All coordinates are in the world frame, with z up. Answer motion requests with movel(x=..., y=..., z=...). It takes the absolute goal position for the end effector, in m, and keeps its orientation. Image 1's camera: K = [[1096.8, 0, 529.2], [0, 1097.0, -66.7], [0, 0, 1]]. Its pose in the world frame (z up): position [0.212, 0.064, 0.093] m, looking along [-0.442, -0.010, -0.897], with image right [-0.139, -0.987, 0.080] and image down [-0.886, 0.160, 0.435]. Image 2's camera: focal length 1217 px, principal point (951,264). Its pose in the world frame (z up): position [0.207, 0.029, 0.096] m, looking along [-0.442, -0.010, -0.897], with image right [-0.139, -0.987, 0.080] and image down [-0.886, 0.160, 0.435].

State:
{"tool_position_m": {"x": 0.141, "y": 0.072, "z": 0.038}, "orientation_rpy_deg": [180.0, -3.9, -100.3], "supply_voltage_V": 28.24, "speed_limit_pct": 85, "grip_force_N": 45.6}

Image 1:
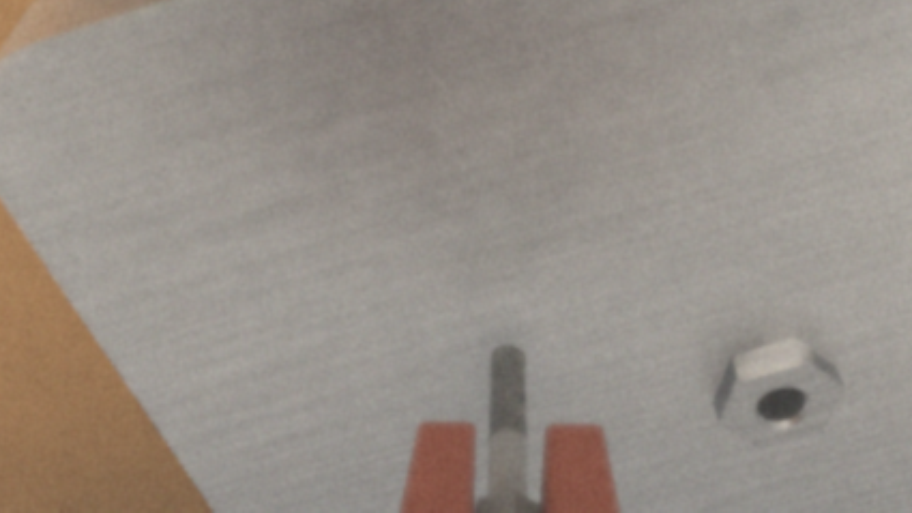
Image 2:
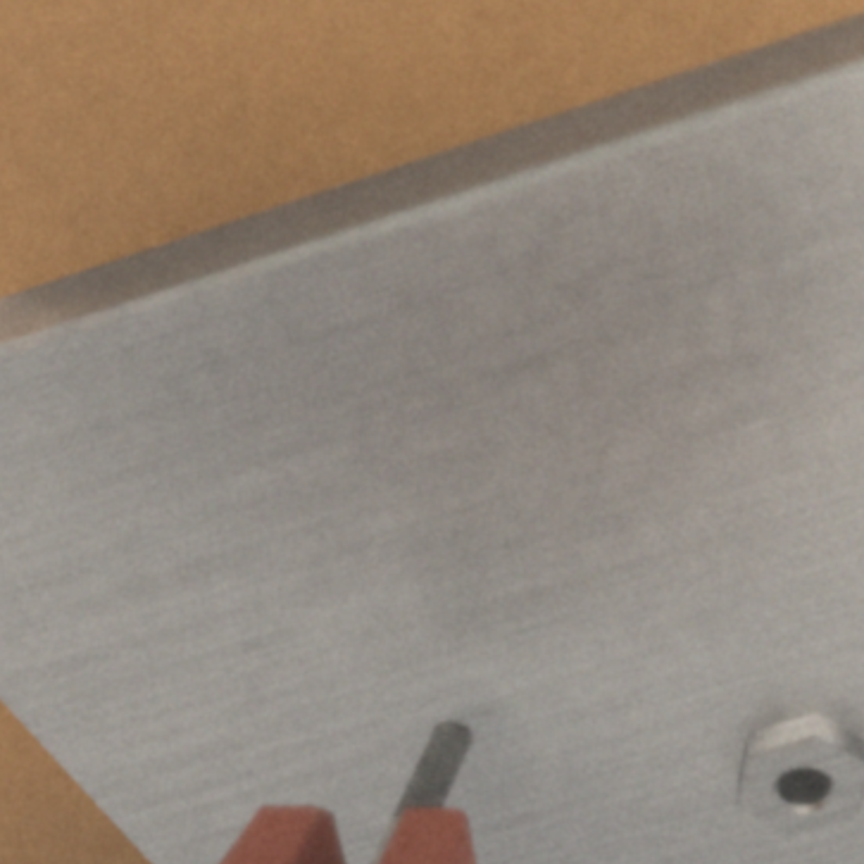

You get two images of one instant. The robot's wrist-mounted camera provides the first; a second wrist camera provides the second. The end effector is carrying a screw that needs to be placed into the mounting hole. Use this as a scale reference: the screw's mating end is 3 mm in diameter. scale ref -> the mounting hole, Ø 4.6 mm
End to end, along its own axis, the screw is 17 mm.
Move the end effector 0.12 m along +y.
movel(x=0.141, y=0.192, z=0.038)
